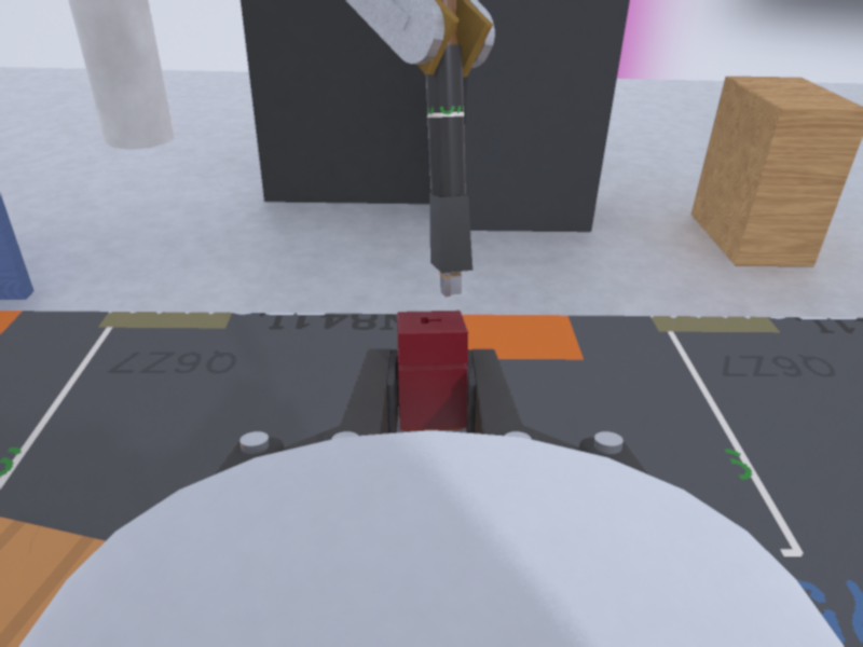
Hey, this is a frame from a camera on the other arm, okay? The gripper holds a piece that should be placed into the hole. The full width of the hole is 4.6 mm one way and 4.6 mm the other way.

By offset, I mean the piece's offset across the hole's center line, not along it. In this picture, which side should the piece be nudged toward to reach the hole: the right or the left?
It should be nudged toward the left.

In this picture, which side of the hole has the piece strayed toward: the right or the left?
It has strayed toward the right.

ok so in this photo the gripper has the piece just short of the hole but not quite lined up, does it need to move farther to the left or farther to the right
farther to the left

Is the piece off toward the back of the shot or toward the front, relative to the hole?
Toward the back

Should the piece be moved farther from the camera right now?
No

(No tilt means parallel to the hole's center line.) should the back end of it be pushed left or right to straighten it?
right
